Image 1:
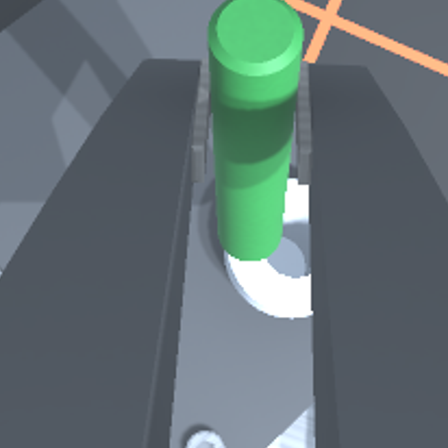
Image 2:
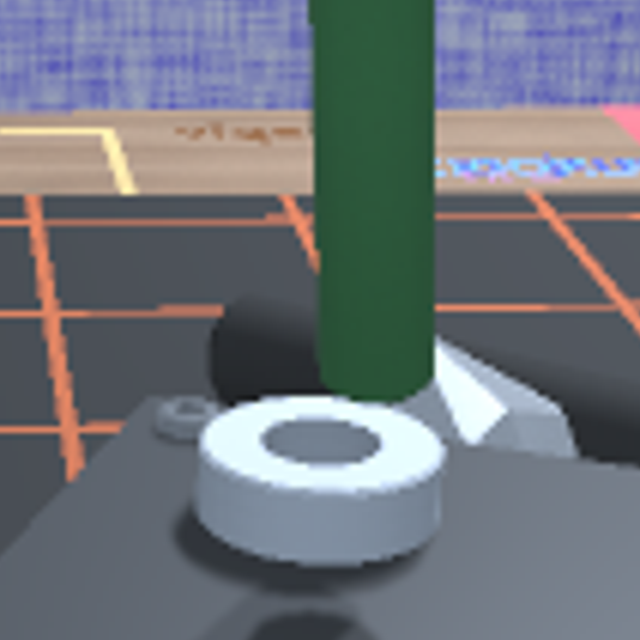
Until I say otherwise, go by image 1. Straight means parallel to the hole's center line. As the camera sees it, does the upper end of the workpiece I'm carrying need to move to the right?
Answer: Yes

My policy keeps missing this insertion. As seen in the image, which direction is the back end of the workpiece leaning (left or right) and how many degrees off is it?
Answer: Left, 6 degrees

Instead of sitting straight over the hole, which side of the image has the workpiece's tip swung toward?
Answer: Right

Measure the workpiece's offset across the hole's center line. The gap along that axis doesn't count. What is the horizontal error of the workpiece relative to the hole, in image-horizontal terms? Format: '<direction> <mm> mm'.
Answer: left 7.3 mm

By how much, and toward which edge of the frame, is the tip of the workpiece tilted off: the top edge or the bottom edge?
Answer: 8° toward the bottom edge
